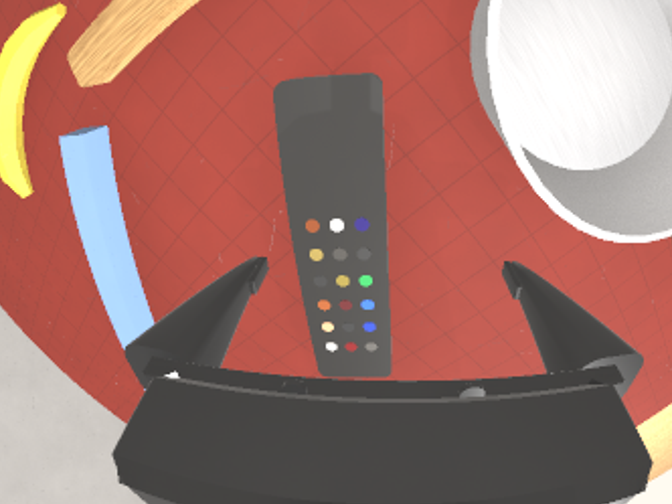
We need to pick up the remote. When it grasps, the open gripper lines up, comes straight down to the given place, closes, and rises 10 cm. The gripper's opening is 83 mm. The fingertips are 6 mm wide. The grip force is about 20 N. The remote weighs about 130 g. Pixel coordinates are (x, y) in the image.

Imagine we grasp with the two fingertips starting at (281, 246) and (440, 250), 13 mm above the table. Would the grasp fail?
No.
